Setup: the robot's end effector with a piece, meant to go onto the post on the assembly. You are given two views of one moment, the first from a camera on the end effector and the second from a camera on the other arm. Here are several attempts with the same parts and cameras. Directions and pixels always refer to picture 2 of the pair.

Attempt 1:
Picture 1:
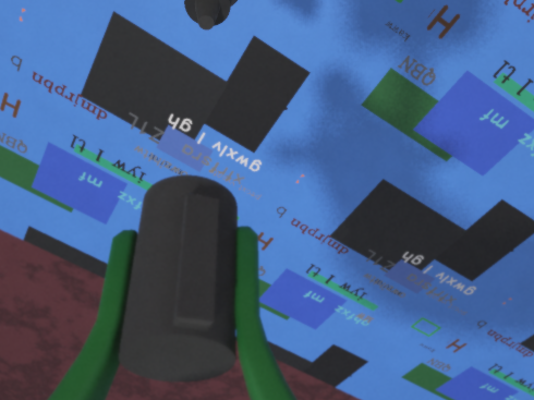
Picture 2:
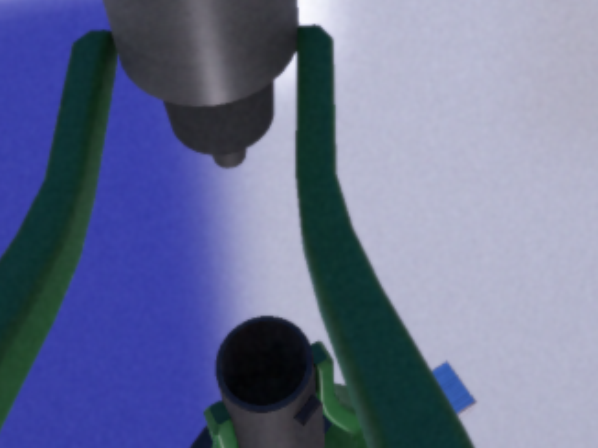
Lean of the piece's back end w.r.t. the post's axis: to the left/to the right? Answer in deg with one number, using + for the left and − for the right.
0
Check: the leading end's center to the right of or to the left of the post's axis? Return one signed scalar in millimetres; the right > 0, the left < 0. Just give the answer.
0
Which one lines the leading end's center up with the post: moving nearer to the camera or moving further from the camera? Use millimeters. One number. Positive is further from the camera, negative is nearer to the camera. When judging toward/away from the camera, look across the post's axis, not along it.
0
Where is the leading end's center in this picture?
(264, 361)
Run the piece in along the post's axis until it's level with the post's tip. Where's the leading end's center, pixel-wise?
(229, 154)

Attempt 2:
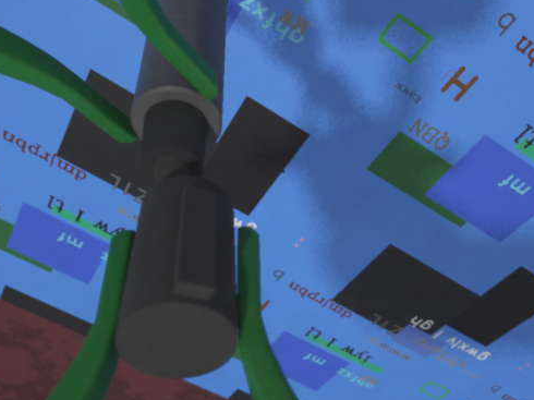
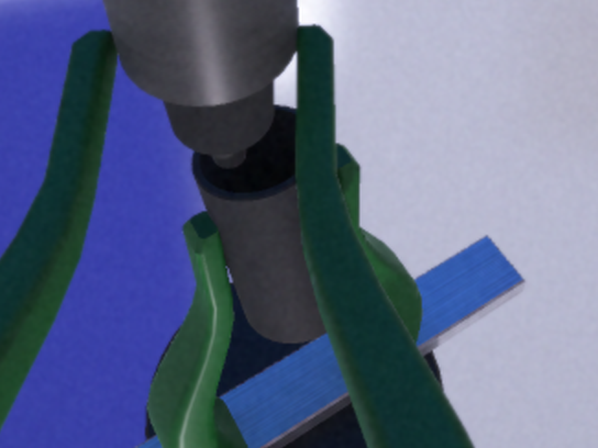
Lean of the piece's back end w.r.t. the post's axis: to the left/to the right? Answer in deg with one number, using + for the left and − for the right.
-7
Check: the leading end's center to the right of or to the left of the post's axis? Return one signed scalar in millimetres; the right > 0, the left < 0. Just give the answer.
+4
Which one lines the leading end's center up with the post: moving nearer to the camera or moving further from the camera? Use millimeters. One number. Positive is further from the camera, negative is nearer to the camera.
-2
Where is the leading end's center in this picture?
(256, 148)
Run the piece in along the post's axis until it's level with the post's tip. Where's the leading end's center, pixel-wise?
(254, 136)

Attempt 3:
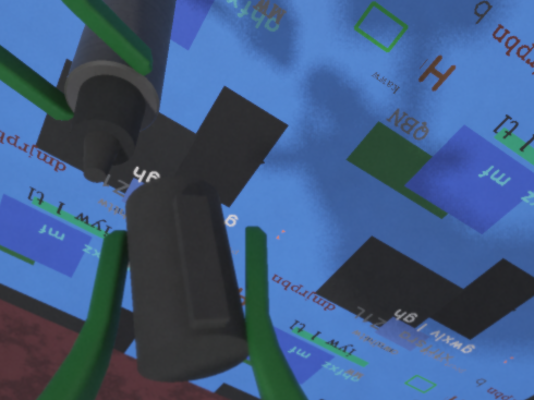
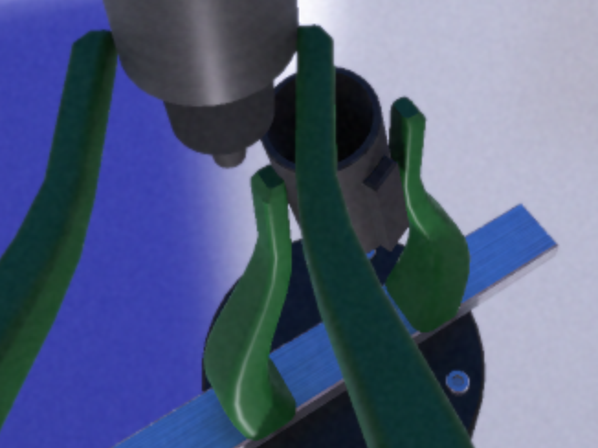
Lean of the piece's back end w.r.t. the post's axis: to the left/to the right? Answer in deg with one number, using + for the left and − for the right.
-8
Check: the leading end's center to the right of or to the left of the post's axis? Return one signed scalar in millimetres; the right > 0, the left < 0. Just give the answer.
+13
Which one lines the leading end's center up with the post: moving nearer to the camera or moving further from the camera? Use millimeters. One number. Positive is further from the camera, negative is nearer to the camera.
-9
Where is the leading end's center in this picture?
(319, 117)
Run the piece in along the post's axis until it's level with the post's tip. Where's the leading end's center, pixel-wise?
(318, 91)
